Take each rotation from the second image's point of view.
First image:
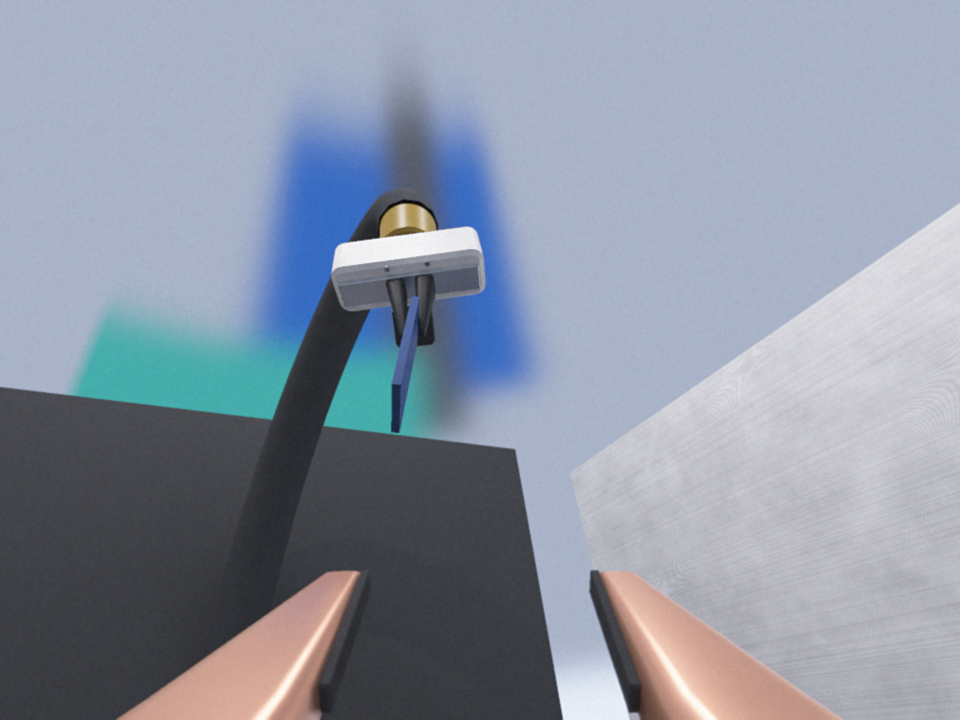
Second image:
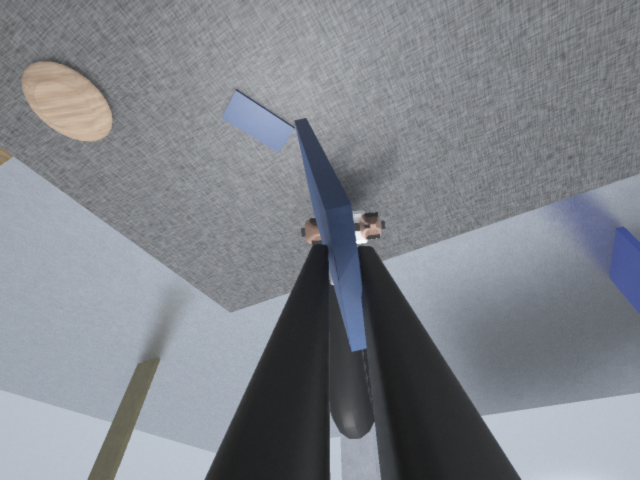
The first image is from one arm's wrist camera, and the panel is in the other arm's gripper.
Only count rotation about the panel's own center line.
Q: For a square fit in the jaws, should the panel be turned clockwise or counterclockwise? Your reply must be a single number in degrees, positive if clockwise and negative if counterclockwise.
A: 12
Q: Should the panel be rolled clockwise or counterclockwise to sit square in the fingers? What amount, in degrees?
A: clockwise, 12°
